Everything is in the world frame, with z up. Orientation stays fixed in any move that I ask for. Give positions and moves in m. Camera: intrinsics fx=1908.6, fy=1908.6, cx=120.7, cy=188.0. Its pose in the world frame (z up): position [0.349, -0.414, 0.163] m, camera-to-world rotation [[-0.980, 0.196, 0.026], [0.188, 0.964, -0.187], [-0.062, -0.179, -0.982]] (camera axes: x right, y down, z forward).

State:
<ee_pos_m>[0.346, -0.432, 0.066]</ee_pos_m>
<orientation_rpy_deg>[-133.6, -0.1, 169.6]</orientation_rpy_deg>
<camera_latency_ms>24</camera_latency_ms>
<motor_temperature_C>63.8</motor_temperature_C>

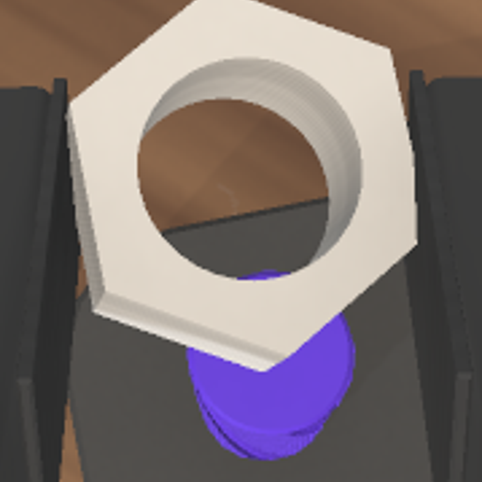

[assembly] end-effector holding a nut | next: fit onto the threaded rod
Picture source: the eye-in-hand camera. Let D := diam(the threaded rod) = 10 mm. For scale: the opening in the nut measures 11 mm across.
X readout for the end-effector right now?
0.346
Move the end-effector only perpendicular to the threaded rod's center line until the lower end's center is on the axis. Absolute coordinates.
[0.345, -0.425, 0.066]
